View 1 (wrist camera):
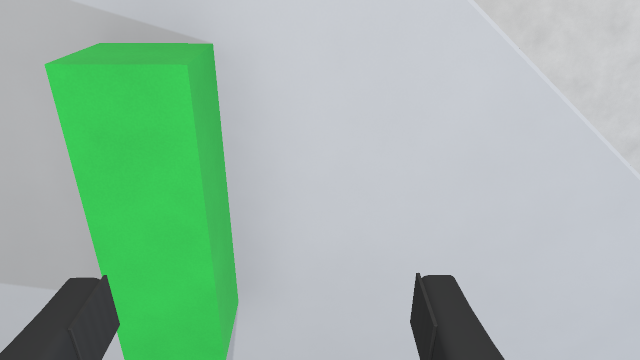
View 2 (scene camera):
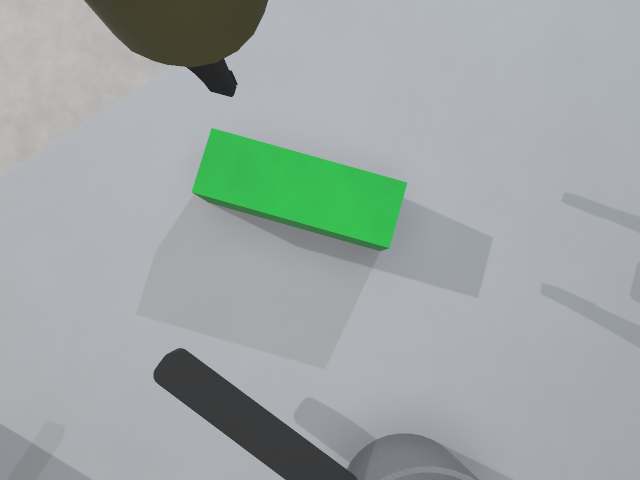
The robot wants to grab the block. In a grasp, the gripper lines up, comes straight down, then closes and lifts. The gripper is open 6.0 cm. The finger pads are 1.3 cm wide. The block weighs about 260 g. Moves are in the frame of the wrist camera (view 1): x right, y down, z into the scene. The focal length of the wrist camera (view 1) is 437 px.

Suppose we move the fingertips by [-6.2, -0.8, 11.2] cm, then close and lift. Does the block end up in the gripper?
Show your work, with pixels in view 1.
Open fingertips: [94, 215] and [226, 214]
Their height above the table: 2.0 cm
Way in: clear.
The fingers overlap it by 2.3 cm from their tips.
Width at the pads: 4.7 cm
Once gripped, the pads press on it head-on.
Weight: about 260 g
Center of mass: [166, 213], 0.2 cm horizontally from the middle of where it's gripped
The pads can hold that.
Answer: Yes.
